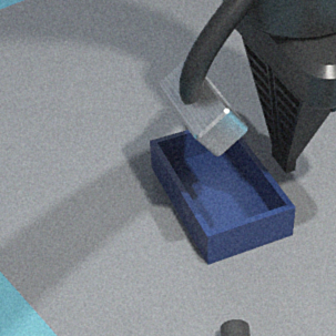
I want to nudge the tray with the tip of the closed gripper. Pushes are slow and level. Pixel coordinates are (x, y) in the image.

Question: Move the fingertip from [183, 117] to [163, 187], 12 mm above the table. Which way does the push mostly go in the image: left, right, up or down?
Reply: down

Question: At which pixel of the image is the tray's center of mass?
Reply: [218, 190]

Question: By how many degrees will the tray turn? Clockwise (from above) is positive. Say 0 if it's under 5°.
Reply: -34
